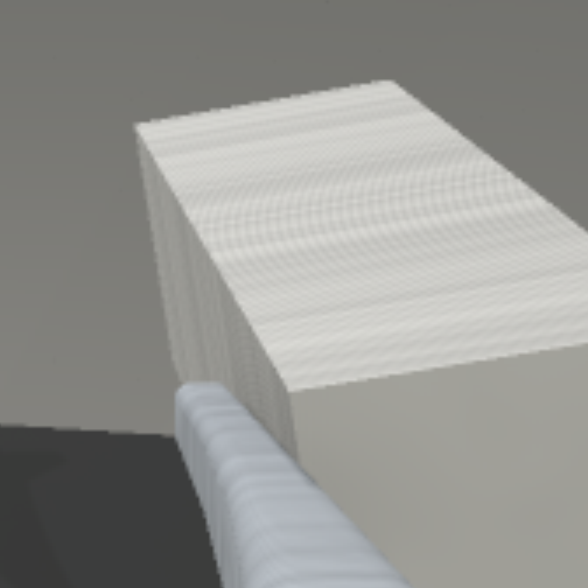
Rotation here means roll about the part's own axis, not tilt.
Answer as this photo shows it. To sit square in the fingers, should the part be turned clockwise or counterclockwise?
Clockwise
